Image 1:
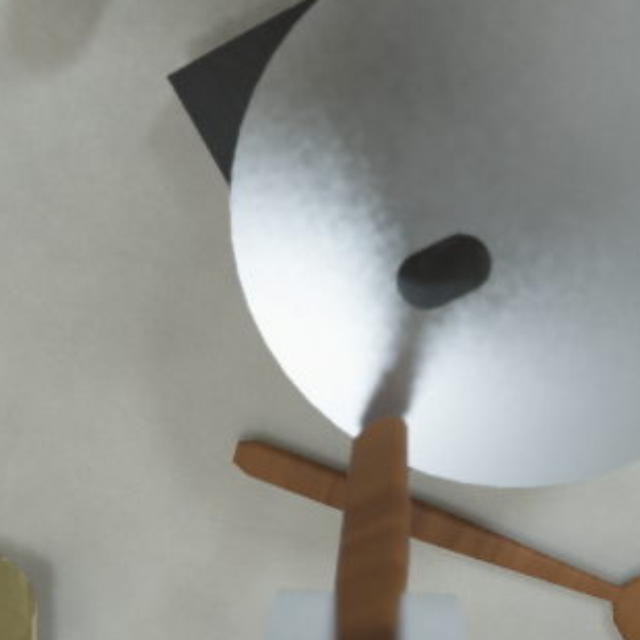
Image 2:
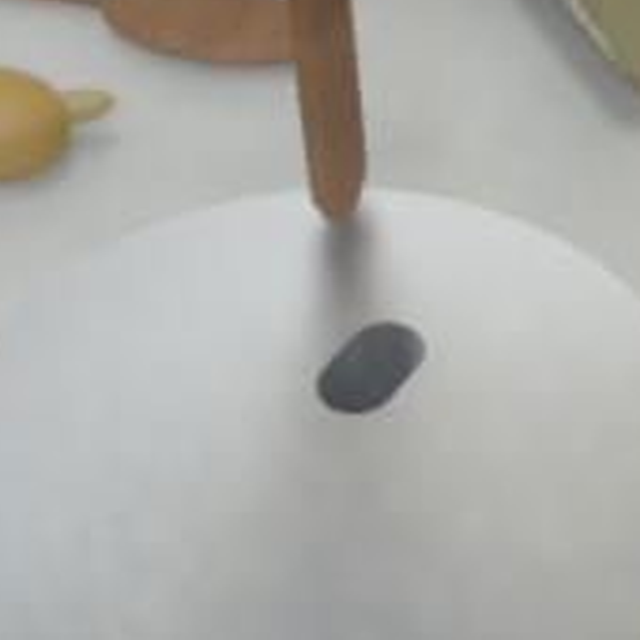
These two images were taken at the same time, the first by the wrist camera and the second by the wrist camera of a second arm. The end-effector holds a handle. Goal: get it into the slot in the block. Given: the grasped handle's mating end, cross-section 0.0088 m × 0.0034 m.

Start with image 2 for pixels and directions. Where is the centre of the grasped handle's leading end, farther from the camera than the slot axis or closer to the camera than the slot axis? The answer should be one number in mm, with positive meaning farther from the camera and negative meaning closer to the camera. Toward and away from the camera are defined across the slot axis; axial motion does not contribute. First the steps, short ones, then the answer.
Image 2: leading end at (342,209), slot at (370,367)
Image 1: leading end at (380,425), slot at (444,272)
Let g be the gap along the axis, d the offset away from image 2's camera, and s the offset to the right in image 2
s ≈ -1.1 mm
In image 2 it looks 18.4 mm out along the axis: 0.68 g + 0.73 d = 18.4
In image 1 it looks -13.4 mm across the axis (right is positive): -0.58 d - 0.82 s = -13.4
Solving: g = 0.6 mm, d = 24.7 mm
Final answer: 24.7
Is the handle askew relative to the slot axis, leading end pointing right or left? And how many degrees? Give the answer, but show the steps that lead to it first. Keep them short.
Leading end at (342,209)
20 mm back along its center line: (327,73)
If it were straight, that would be at (326,73)
The difference has a component of 1.1 px right
At about 9.29 px/mm, that's 1.1 / 9.29 = 0.1 mm
Its back end leans asin(0.1 / 20) = 0° that way
Final answer: 0°
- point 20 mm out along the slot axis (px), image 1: (451,309)
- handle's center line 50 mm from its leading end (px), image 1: (370,600)
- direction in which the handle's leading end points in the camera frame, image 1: [0.10, -0.40, 0.91]
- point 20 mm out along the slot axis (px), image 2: (355,231)
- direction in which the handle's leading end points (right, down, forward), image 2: [0.02, 0.70, 0.71]
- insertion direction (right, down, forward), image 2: [0.03, 0.70, 0.71]
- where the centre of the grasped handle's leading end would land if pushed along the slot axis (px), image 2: (342,211)
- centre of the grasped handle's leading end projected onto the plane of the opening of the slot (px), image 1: (380,424)
